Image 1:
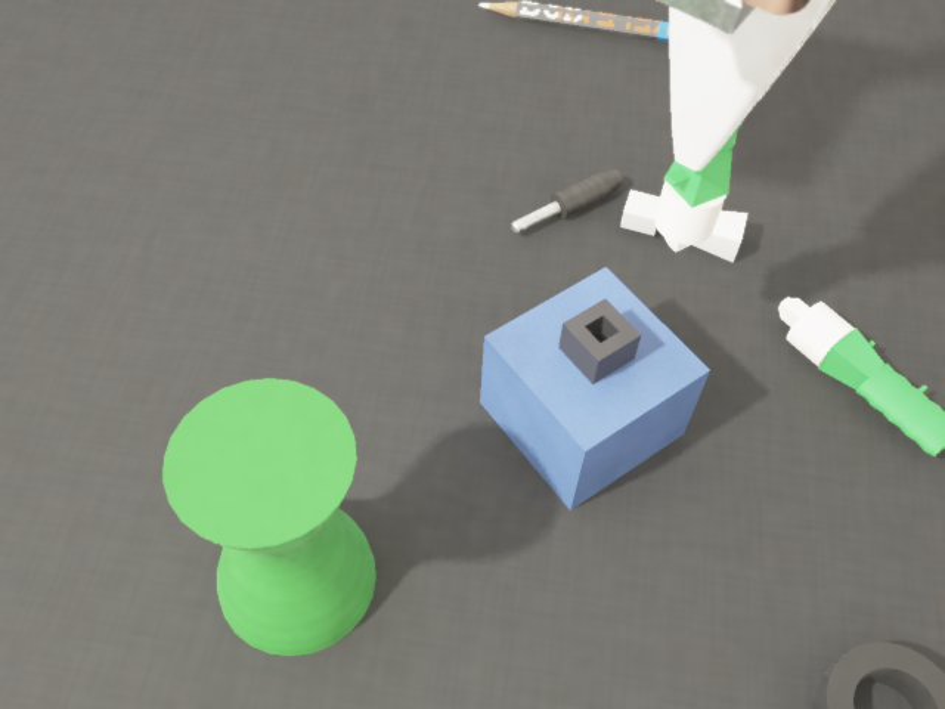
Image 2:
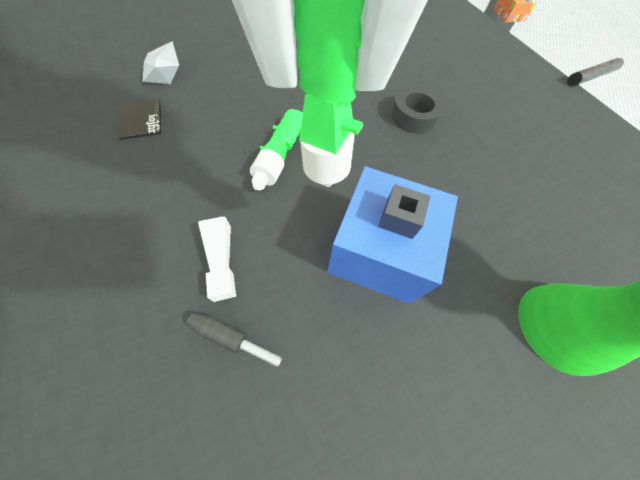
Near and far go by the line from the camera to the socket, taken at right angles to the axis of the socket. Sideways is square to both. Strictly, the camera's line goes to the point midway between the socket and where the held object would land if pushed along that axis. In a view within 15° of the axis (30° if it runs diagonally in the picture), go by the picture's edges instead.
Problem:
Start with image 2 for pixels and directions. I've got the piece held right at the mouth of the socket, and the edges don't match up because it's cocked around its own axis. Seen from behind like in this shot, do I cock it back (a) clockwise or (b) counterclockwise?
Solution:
b
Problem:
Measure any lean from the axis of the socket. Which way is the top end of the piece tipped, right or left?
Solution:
It's tipped left.
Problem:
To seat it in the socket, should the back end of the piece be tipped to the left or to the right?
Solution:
right
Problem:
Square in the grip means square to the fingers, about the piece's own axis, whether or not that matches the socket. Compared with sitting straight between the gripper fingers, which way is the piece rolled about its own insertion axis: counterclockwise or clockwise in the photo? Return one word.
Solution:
clockwise
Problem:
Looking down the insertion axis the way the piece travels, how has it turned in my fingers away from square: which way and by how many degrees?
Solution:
Clockwise, 26 degrees
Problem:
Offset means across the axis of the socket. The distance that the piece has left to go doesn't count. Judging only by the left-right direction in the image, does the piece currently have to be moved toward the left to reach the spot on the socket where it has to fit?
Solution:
No
